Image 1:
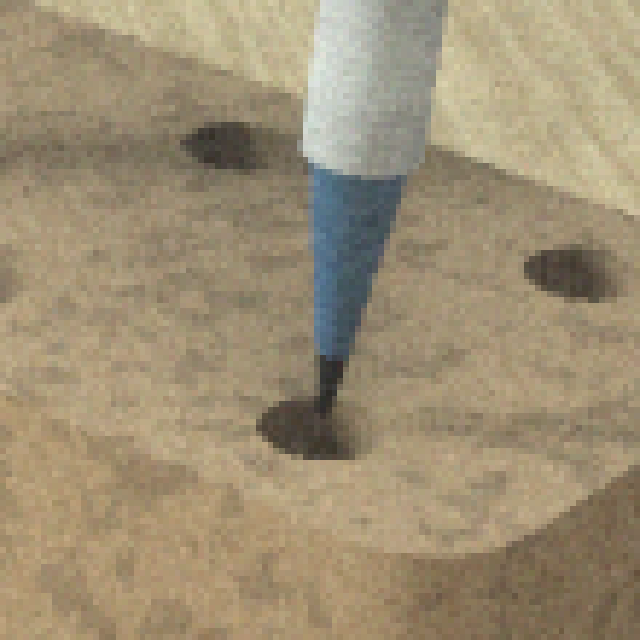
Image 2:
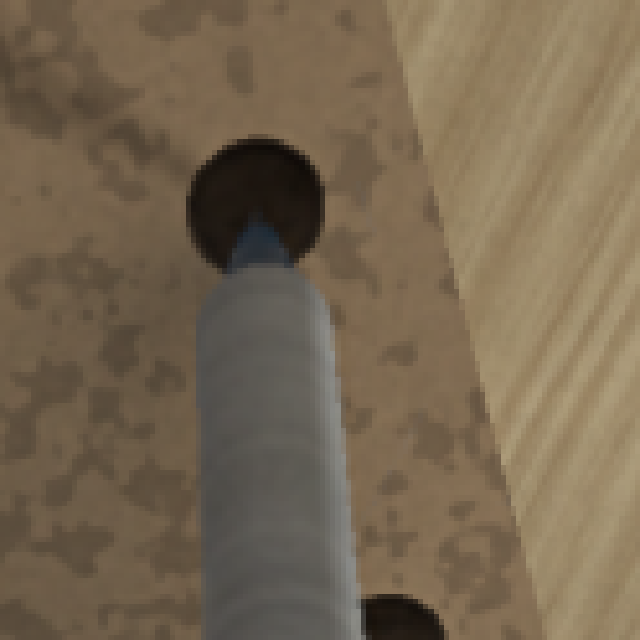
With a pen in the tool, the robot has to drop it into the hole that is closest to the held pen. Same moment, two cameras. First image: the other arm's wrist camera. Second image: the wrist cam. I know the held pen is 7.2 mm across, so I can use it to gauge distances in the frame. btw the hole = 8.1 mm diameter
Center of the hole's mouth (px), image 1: [322, 428]
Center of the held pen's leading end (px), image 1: [324, 413]
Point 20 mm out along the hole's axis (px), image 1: [349, 118]
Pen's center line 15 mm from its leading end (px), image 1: [358, 180]
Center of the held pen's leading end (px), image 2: [256, 216]
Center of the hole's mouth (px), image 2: [255, 209]
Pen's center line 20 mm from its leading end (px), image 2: [265, 357]
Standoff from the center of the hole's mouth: 1.0 mm
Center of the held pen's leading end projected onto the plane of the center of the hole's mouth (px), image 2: [255, 209]
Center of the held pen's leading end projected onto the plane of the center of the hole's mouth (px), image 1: [323, 428]
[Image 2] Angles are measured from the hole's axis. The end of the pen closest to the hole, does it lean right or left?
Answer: It leans right.
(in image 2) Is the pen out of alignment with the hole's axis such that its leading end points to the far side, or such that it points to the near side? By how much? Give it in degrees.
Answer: 1° to the far side
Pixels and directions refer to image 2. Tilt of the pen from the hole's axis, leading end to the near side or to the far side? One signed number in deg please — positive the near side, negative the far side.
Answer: -1
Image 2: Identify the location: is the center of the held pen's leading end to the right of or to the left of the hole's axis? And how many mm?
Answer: 0.0 mm
